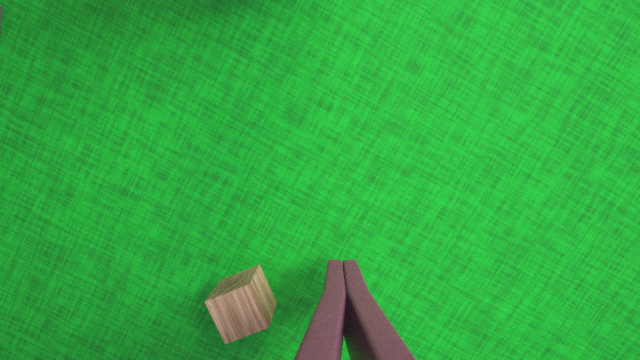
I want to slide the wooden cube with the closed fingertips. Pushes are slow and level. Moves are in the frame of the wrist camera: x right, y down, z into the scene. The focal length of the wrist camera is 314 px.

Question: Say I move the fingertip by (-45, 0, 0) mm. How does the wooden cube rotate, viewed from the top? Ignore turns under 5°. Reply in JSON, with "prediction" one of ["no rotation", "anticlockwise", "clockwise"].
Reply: {"prediction": "anticlockwise"}
